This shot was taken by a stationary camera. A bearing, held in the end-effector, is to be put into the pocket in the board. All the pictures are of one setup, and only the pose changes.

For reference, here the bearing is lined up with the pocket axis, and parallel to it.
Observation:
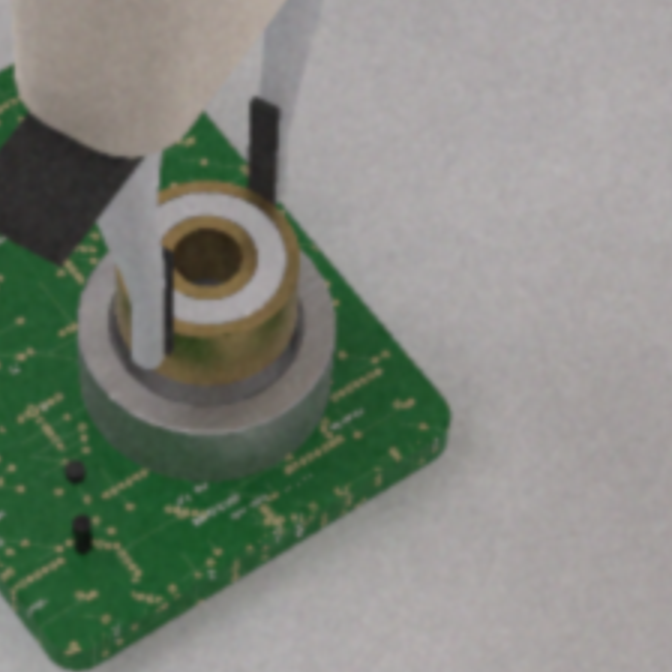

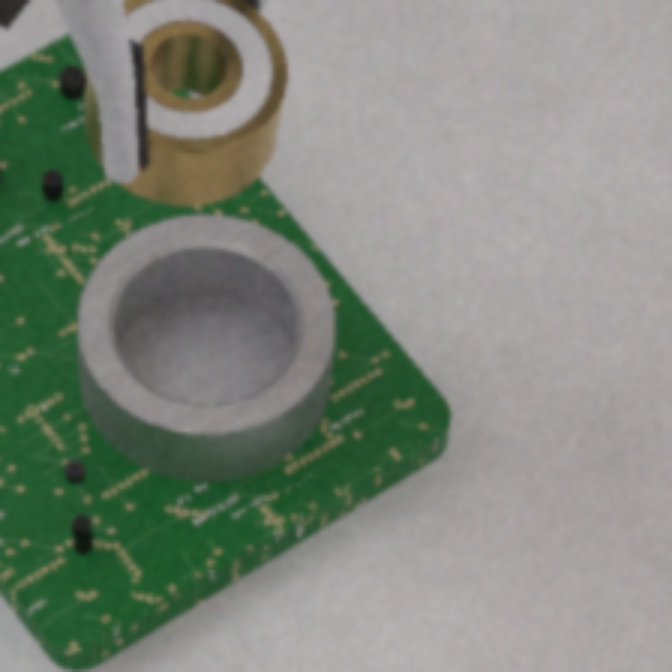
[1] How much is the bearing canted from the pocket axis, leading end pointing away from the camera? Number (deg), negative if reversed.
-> 2
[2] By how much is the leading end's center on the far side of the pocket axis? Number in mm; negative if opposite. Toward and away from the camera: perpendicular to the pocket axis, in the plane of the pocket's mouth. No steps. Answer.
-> 3.9
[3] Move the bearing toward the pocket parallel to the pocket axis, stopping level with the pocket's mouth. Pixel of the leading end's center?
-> x=180, y=302

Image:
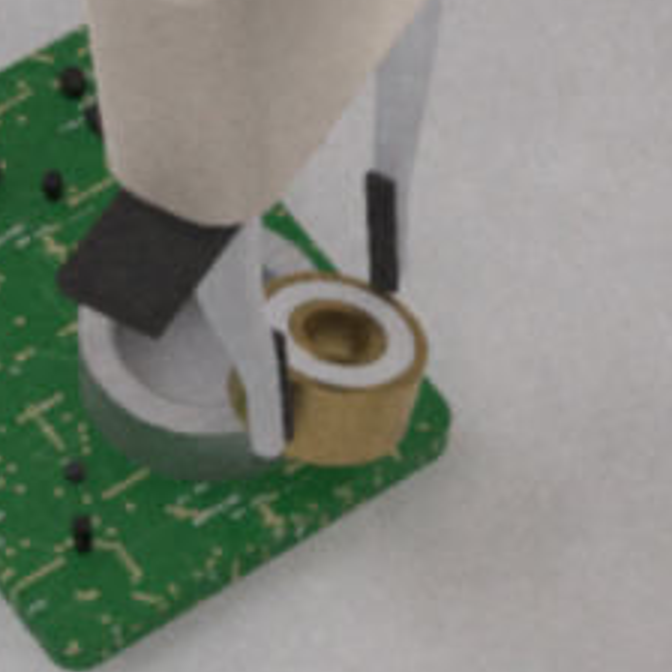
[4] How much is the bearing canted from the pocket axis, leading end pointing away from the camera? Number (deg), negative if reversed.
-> -18
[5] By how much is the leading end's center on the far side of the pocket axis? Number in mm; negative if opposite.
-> -20.3
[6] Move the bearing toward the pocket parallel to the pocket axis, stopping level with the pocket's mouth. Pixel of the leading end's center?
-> x=315, y=426

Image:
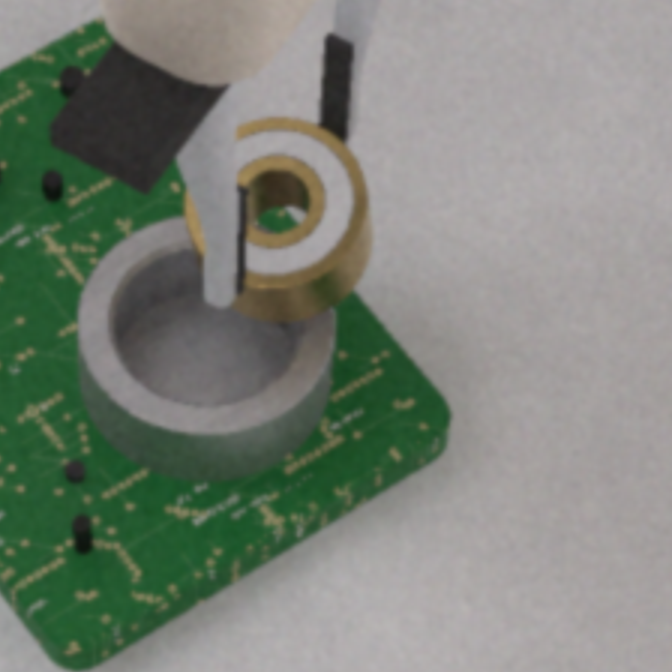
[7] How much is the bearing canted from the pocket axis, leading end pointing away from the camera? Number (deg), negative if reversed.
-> 11
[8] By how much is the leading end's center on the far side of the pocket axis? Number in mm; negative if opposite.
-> 14.1
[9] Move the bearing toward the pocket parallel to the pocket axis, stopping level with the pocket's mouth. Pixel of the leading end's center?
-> x=282, y=256

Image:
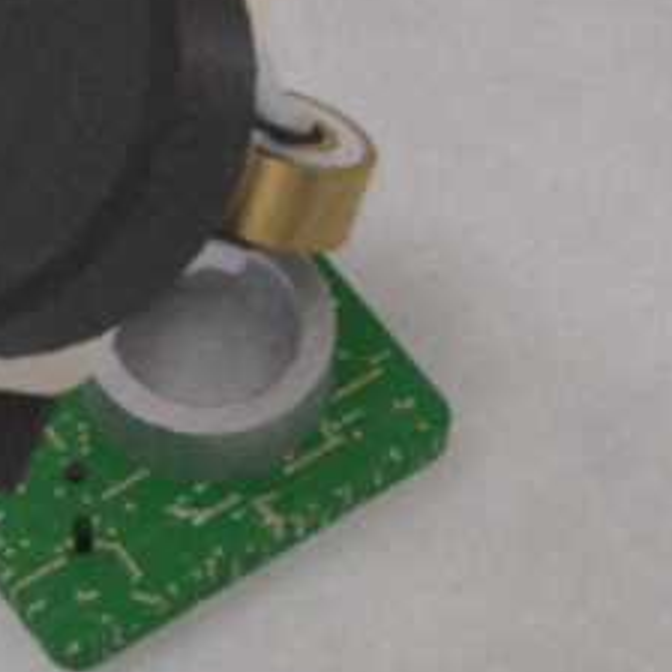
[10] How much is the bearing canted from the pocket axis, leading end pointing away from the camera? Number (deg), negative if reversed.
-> -31
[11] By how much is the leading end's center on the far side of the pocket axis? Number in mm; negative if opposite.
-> 18.1
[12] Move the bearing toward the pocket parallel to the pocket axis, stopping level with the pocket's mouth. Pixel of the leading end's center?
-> x=263, y=237

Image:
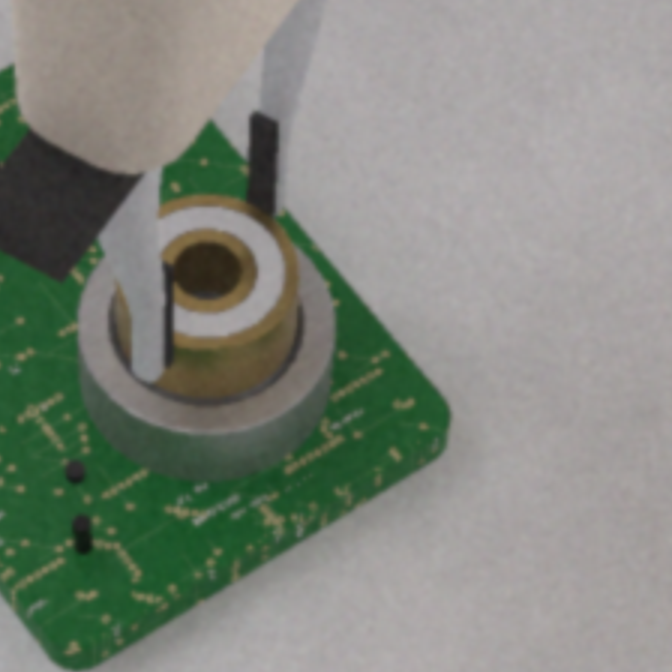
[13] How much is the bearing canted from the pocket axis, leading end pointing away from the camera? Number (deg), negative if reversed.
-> 0
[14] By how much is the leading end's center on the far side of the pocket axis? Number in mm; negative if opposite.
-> 0.0
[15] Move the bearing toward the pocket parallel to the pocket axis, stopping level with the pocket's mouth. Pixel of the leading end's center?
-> x=206, y=321

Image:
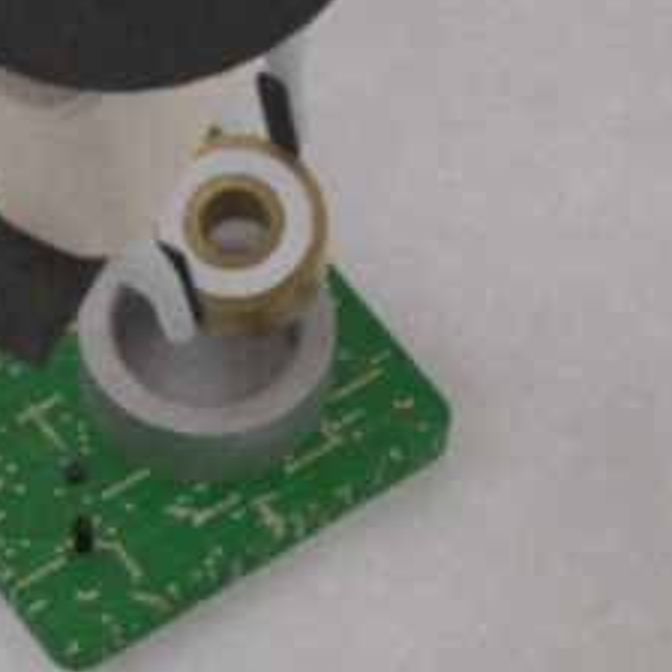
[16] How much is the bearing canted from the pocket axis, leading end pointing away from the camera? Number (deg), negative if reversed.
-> 15
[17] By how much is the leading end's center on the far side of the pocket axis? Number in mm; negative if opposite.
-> 9.1
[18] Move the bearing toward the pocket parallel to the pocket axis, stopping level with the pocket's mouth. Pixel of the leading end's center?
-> x=237, y=278

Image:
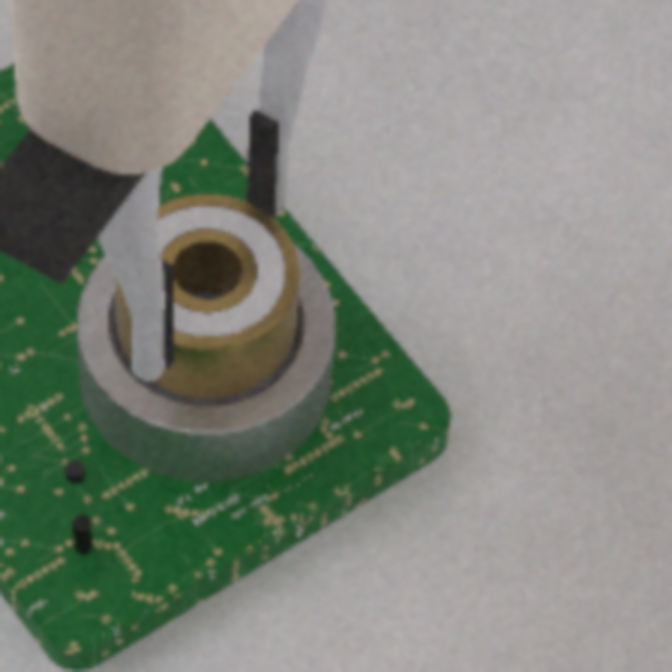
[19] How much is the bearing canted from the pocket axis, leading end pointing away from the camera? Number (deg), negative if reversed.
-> 0
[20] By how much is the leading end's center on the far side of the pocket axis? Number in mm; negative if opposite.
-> 0.0
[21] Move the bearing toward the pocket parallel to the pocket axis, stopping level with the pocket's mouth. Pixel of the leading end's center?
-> x=206, y=321
